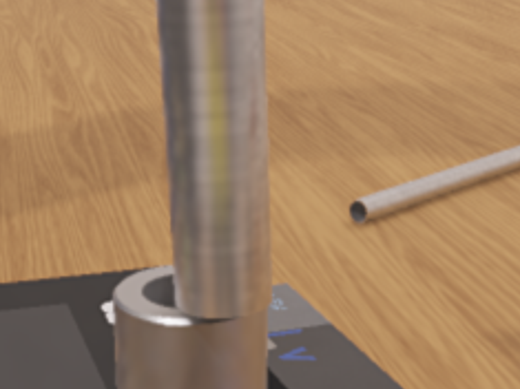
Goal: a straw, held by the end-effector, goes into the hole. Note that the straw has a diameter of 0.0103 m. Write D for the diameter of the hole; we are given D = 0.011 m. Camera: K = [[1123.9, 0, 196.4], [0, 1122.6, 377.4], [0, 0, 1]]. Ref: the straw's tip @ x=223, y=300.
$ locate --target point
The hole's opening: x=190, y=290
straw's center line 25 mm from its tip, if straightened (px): x=224, y=59

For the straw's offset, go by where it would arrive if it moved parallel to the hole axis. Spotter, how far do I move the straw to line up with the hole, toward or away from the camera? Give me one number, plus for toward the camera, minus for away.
-6.0 mm

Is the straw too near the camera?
Yes
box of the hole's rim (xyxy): [141, 272, 239, 309]
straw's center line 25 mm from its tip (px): x=212, y=58
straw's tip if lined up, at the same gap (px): x=190, y=279
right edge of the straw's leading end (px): x=272, y=297

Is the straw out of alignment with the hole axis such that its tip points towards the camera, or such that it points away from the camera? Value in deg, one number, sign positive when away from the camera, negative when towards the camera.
-1
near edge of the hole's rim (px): x=190, y=309
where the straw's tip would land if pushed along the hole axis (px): x=223, y=311
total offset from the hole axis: 7.0 mm
